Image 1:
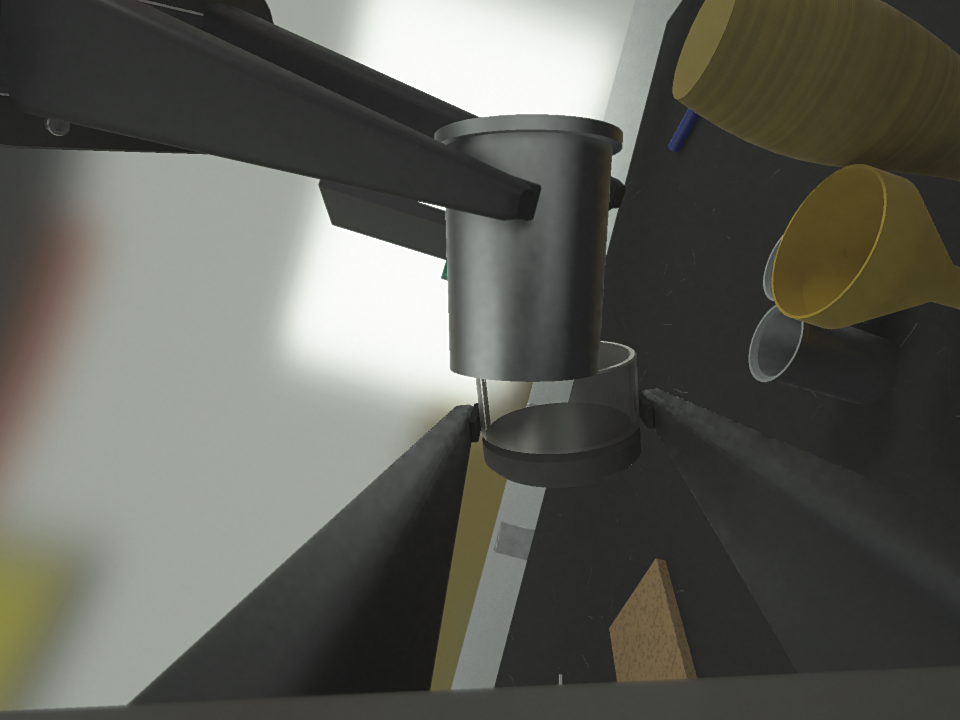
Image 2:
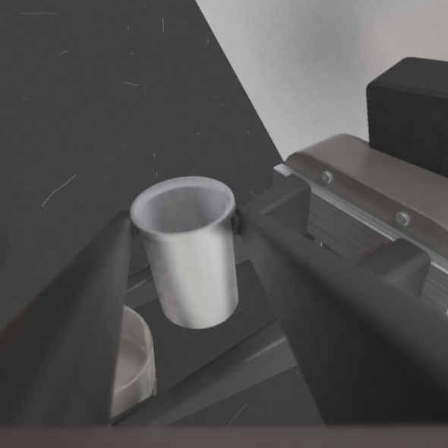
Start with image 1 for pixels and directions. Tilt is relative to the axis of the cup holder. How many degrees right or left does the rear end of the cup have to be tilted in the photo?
6° left.
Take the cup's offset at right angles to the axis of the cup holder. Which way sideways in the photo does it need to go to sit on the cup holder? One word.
right
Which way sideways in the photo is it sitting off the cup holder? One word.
left
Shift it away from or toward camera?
Away
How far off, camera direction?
34.6 mm too close to the camera.
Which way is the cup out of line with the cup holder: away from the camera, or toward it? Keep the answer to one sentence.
It is out of line toward the camera.
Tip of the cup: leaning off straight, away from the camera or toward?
Toward
